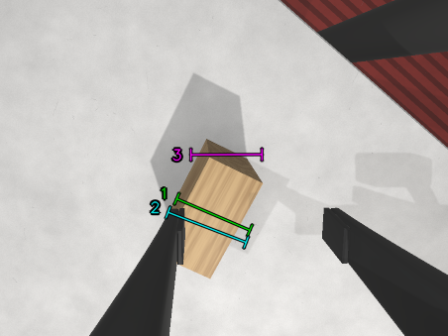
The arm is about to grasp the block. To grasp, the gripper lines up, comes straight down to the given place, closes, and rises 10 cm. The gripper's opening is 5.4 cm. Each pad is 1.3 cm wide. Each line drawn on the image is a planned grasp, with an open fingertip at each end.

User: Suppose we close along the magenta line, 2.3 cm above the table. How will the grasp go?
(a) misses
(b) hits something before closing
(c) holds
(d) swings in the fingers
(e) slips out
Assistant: e
